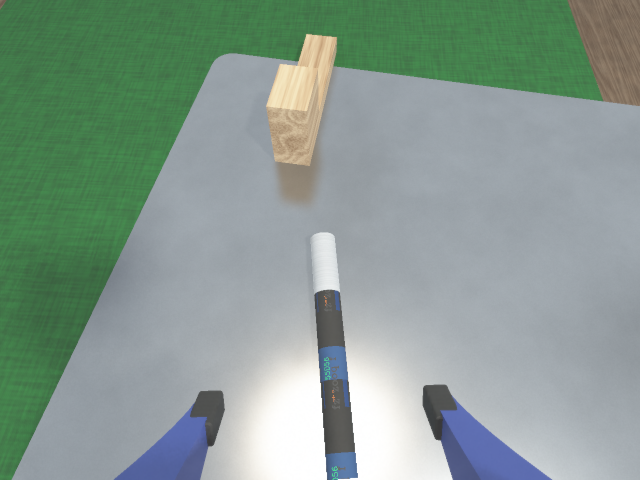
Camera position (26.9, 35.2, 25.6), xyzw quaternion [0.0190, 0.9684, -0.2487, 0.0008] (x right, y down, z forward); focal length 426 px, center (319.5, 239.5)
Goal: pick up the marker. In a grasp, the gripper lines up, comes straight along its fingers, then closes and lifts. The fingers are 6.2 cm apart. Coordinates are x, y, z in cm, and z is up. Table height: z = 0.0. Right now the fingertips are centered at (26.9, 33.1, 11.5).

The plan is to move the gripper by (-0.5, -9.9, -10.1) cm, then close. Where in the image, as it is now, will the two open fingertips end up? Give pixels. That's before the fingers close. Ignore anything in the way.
(276, 259) and (374, 256)

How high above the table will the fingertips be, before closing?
1.4 cm

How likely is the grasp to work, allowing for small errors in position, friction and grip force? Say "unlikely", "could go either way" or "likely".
could go either way

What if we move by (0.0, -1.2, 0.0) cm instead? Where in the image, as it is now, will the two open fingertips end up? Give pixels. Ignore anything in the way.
(226, 363) and (416, 358)
